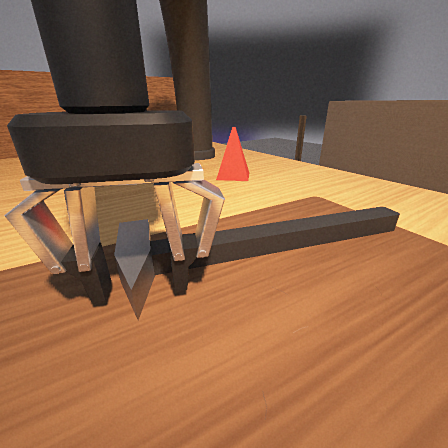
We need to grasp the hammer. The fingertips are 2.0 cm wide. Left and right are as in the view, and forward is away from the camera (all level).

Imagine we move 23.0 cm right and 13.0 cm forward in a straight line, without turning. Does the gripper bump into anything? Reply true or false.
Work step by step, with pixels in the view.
Path of the gripper's tip: [142, 286] to [372, 210]
Height above the table: 0.8 cm to 0.8 cm
After 0.7 cm, a finger hits the hammer at [116, 258].
Answer: true
